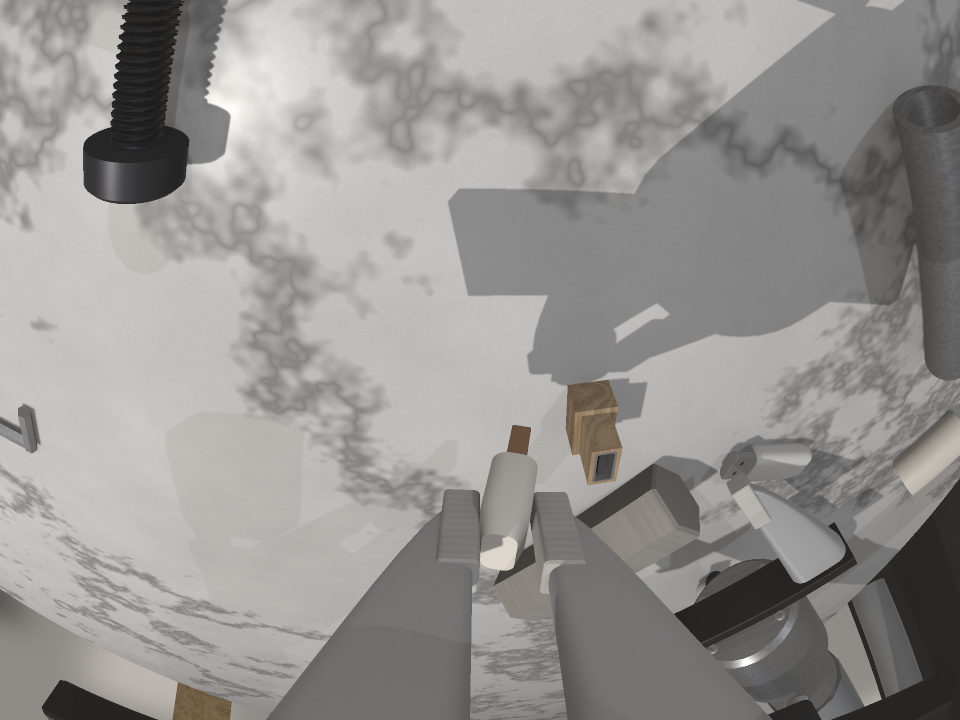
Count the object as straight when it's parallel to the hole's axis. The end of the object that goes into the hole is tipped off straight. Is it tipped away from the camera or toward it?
away
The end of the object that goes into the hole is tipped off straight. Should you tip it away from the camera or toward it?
toward
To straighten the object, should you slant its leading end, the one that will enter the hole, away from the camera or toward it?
toward
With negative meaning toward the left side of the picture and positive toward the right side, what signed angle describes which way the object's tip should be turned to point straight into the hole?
-13°
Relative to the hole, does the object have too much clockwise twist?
Yes.
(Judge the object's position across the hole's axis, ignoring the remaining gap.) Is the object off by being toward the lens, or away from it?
Toward the lens, 22.6 mm.
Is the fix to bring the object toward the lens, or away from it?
Away from the lens, 22.6 mm.
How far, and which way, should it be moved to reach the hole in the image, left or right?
20.1 mm right
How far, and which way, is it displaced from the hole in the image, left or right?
20.1 mm left
